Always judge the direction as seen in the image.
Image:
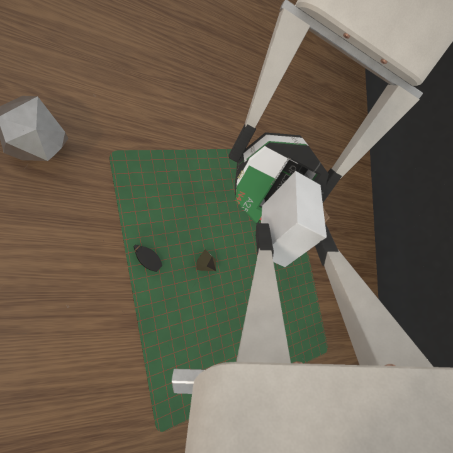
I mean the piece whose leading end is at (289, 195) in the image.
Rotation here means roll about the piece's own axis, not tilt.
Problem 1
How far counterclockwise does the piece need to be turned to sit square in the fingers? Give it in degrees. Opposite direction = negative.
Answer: 29
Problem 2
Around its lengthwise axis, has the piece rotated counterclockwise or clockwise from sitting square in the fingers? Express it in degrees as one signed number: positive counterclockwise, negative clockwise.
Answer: -29
